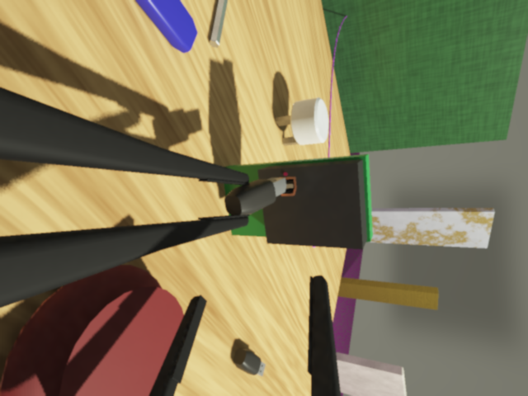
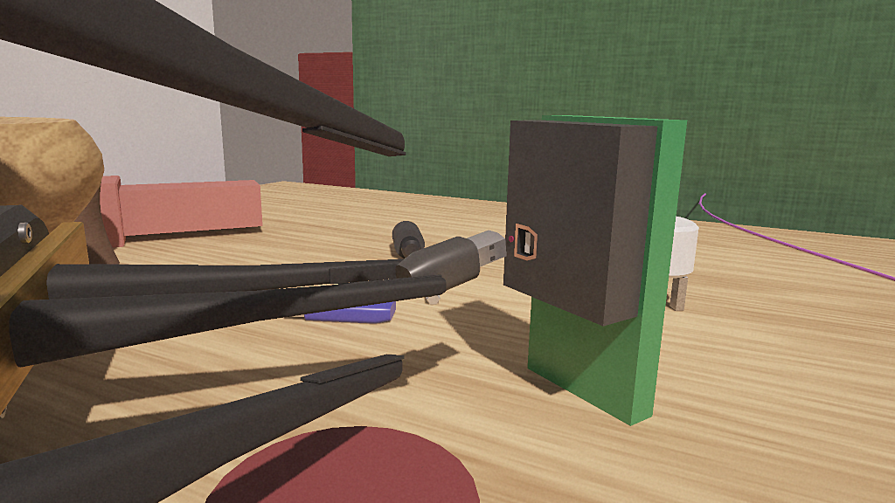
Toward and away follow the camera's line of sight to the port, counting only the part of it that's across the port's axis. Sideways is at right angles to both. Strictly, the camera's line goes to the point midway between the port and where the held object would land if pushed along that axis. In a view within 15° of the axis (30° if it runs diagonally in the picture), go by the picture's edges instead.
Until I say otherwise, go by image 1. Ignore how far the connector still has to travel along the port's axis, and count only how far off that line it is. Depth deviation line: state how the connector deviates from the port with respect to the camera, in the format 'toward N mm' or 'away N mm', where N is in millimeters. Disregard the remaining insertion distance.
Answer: toward 1.0 mm

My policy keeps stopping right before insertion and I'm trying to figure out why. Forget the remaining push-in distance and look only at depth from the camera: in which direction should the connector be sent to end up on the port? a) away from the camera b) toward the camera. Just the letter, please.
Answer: a

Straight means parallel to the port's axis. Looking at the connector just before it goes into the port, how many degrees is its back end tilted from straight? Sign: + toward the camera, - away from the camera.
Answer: -10.3°

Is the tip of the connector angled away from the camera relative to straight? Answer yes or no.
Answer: no

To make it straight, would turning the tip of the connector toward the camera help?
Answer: No

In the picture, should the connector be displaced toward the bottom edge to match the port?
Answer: Yes
